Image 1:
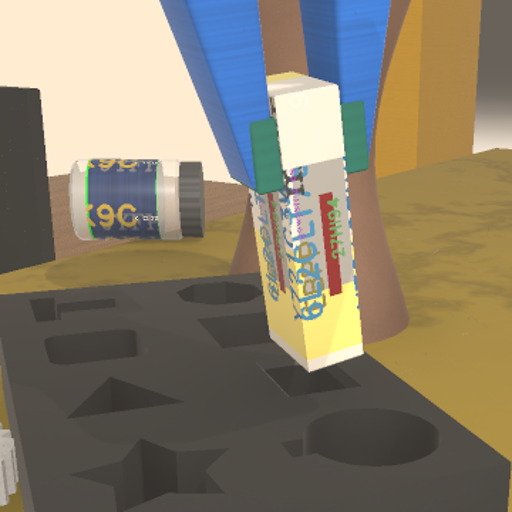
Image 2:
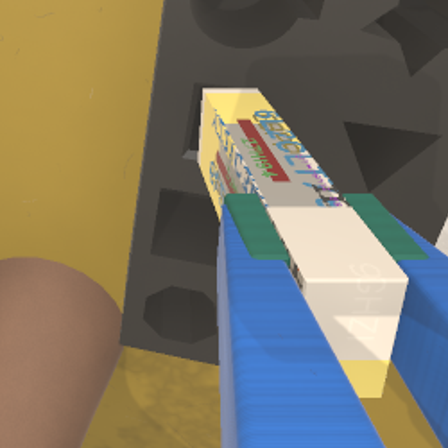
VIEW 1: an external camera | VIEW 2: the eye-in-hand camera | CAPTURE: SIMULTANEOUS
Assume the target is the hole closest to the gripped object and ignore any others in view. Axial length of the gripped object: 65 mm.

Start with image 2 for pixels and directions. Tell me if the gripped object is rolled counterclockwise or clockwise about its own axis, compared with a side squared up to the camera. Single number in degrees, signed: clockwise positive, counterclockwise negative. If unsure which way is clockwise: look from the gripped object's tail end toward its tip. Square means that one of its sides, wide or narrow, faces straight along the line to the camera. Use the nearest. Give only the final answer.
30
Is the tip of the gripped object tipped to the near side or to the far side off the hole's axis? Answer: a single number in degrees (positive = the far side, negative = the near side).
2
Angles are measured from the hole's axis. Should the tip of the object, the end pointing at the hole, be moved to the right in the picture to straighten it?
Yes
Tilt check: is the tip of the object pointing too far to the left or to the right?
left
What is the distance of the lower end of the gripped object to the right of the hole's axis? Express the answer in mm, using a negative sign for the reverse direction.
1.8
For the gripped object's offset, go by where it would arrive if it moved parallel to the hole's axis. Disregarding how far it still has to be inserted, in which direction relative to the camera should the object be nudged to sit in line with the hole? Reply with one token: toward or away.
away
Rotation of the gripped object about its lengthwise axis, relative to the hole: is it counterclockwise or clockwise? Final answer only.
counterclockwise
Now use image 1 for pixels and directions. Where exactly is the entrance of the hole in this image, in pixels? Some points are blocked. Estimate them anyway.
(306, 373)
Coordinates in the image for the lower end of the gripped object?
(315, 346)
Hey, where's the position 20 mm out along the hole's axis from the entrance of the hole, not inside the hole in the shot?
(306, 299)
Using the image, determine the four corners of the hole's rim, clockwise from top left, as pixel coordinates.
(263, 362), (317, 355), (351, 384), (293, 393)
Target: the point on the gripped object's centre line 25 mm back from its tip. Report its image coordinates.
(304, 253)
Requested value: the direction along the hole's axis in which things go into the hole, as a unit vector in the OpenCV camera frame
[-0.02, 0.95, 0.32]
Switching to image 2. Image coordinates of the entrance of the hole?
(220, 126)
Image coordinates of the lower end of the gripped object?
(226, 125)
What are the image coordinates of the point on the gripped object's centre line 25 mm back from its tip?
(255, 179)
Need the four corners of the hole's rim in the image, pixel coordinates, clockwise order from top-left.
(200, 88), (253, 96), (238, 161), (188, 153)
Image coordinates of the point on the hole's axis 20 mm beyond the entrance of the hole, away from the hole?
(226, 168)
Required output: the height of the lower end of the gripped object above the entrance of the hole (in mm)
9.3
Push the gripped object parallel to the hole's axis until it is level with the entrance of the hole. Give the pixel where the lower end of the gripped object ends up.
(223, 107)
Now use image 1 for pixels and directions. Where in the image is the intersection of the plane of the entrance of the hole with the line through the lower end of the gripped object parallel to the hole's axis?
(315, 381)
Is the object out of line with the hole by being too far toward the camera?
Yes
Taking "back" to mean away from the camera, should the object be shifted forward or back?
back
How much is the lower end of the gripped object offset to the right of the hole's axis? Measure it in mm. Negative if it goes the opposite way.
2.4
